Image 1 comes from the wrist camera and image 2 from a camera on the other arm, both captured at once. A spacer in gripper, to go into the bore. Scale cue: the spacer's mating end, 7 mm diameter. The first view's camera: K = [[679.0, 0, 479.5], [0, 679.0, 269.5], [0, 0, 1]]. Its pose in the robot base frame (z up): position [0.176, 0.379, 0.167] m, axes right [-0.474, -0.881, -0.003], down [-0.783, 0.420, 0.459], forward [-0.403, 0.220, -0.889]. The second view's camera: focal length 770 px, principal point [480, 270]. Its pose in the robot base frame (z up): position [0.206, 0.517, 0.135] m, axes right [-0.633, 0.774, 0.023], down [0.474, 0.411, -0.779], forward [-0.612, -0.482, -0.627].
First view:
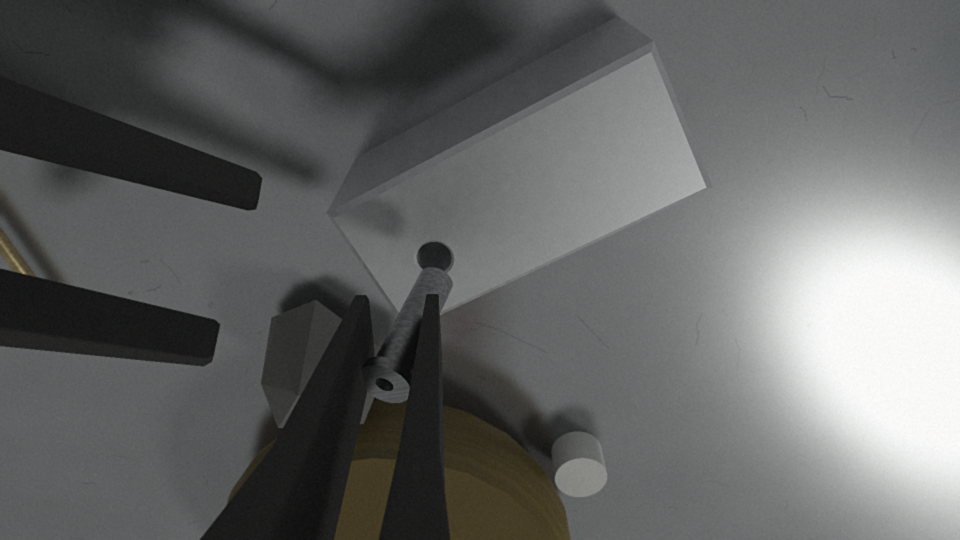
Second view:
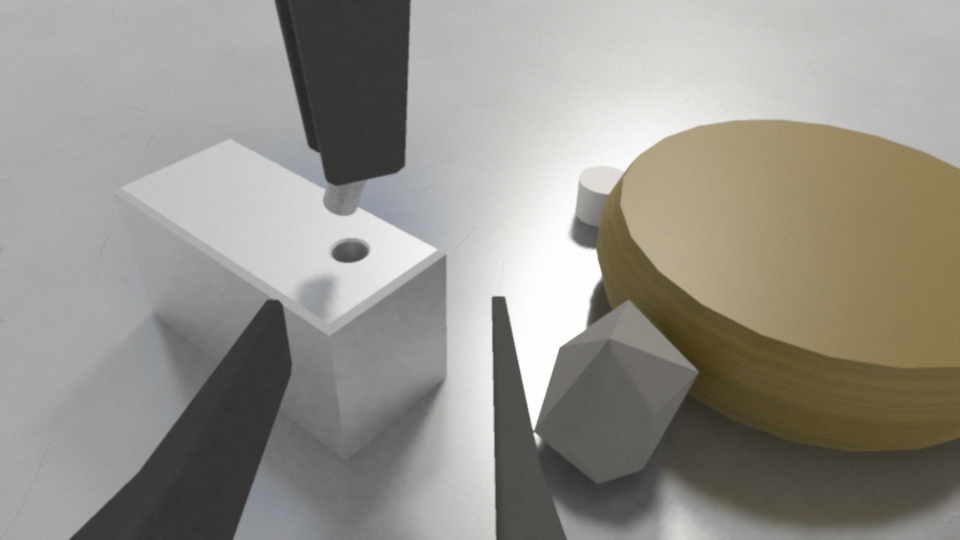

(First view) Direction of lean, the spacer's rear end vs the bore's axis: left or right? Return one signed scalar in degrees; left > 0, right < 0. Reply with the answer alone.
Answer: 14

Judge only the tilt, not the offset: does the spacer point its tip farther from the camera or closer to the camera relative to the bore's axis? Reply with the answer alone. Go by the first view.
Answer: Closer

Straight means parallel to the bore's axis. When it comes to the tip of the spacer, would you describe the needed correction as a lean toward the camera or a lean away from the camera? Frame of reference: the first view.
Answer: Away

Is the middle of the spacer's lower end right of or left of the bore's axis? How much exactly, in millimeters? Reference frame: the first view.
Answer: Right, 1 mm

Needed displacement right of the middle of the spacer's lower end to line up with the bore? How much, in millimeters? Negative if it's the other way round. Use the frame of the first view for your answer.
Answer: -1

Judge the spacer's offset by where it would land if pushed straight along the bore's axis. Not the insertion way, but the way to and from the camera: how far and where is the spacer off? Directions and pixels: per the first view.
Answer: 1 mm too close to the camera

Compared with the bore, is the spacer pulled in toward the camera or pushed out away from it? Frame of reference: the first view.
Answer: Pulled in
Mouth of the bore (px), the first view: [434, 258]
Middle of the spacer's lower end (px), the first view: [435, 280]
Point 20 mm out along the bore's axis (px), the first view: [427, 306]
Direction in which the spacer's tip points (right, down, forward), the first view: [0.28, -0.64, 0.72]
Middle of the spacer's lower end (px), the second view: [340, 203]
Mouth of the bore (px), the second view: [349, 250]
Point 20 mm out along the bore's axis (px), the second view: [341, 166]
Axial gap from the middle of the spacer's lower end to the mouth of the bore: 11 mm
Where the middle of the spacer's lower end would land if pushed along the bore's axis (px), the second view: [345, 247]
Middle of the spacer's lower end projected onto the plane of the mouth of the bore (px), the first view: [439, 256]

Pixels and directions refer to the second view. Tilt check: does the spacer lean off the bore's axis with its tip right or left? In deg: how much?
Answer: Left, 17 degrees

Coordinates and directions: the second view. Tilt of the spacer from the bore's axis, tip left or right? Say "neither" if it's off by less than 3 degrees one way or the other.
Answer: Left
